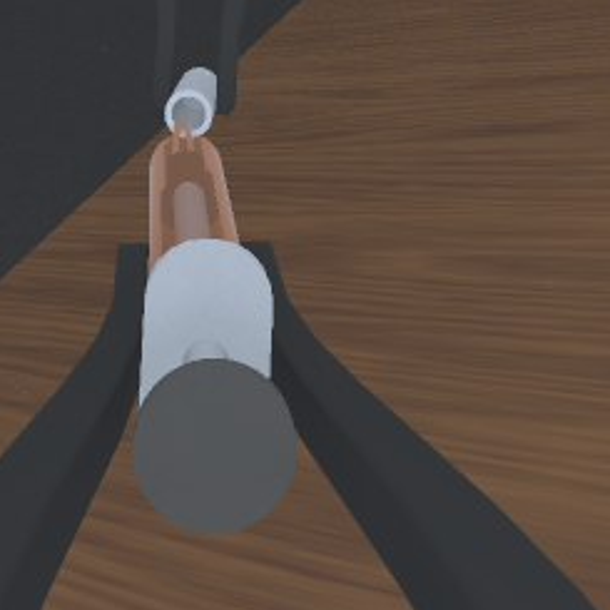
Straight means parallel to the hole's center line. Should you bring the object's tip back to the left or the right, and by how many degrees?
The right, 8°
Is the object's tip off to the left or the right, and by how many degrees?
The left, 8°
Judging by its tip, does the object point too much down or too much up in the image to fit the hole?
up
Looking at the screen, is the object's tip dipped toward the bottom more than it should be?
No
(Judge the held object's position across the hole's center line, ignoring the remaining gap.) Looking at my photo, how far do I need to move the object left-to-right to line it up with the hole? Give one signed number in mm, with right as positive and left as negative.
+1 mm
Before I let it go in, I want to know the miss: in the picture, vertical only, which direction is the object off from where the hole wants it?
Down
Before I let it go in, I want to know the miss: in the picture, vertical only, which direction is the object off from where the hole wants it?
Down
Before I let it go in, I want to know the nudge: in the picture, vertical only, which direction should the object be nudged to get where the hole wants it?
Up
